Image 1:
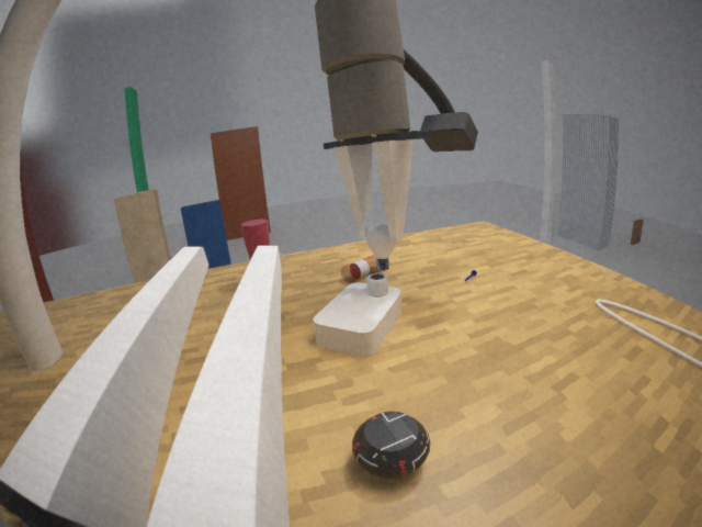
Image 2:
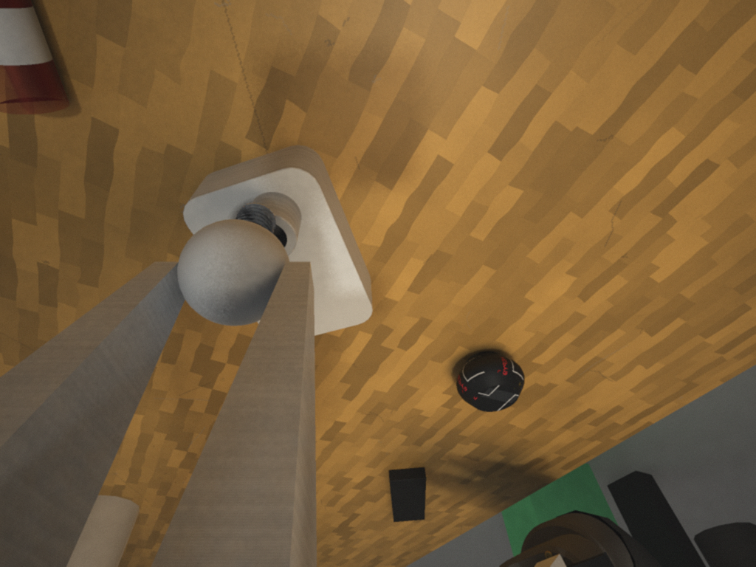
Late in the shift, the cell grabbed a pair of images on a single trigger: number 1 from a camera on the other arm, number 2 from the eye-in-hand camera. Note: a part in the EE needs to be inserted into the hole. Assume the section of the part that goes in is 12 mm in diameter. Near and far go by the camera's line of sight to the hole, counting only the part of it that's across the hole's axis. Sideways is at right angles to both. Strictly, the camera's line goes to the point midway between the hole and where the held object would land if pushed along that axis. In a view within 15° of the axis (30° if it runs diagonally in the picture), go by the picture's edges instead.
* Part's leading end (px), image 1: x=382, y=268
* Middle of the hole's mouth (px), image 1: x=377, y=276
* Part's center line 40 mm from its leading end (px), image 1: x=381, y=225
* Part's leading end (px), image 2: x=257, y=218
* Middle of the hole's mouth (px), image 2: x=268, y=238
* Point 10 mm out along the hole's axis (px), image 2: x=263, y=255
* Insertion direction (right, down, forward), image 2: [-0.05, -0.63, 0.77]
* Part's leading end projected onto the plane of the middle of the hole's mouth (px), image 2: x=259, y=212
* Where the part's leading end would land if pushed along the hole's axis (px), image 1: x=383, y=273
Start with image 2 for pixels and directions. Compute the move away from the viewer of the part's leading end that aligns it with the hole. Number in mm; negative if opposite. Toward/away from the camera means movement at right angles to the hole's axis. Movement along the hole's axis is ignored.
8
